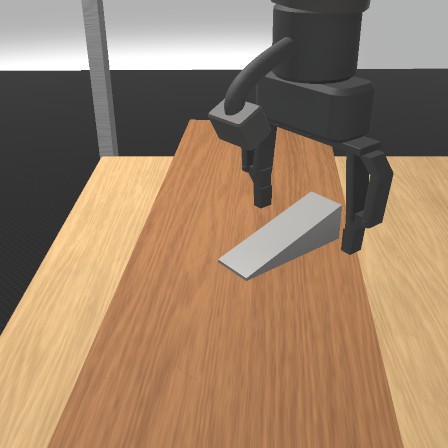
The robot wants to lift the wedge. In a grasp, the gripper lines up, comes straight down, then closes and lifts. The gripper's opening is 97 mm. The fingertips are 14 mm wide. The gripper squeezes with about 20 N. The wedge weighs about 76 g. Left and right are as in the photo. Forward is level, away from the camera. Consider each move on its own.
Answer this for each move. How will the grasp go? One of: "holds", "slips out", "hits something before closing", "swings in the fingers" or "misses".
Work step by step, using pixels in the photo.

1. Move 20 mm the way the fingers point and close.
Open fingertips: (265, 225) and (344, 268)
Their height above the table: 10 mm
Way in: clear.
The fingers overlap it by 14 mm from their tips.
Width at the pads: 38 mm
Once gripped, the pads press on it head-on.
Weight: about 76 g
Center of mass: (293, 233), 8 mm horizontally from the middle of where it's gripped
The pads can hold that.
Answer: holds

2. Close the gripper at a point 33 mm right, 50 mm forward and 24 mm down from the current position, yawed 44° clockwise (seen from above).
Open fingertips: (333, 247) and (327, 200)
Their height above the table: 6 mm
Way in: clear.
The fingers overlap it by 29 mm from their tips.
They meet a corner or a slope.
That's too steep for friction to hold.
Answer: slips out

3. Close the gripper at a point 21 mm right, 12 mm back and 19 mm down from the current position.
Open fingertips: (289, 230) and (373, 275)
Their height above the table: 11 mm
Way in: a finger hits the wedge at (294, 213).
Answer: hits something before closing

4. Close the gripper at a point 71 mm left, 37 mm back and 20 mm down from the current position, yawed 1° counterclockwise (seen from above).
Open fingertips: (188, 245) and (262, 294)
Their height above the table: 10 mm
Way in: clear.
Between the pads: nothing. They close 30 mm to the side of it.
Answer: misses

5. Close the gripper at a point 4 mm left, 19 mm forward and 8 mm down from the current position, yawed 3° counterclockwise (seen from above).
Open fingertips: (258, 206) and (338, 243)
Their height above the table: 22 mm
Way in: clear.
The fingers overlap it by 4 mm from their tips.
Width at the pads: 38 mm
Once gripped, the pads press on it about 5° from head-on.
Weight: about 76 g
Center of mass: (293, 233), 2 mm horizontally from the middle of where it's gripped
The pads can hold that.
Answer: holds

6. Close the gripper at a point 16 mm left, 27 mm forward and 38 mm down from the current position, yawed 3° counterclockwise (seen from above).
Open fingertips: (246, 229) and (320, 268)
Their height above the table: -9 mm
Way in: a finger hits the table at (241, 224).
Answer: hits something before closing
